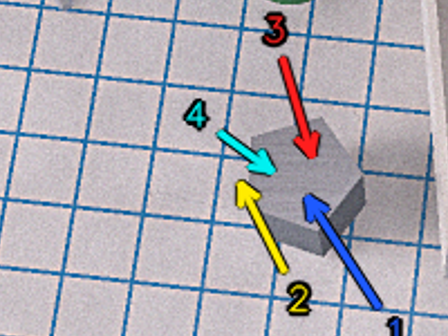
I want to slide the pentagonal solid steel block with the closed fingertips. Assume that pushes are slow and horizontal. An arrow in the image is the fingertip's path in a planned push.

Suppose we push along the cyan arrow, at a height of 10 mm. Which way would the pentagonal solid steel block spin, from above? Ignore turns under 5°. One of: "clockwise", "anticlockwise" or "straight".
straight
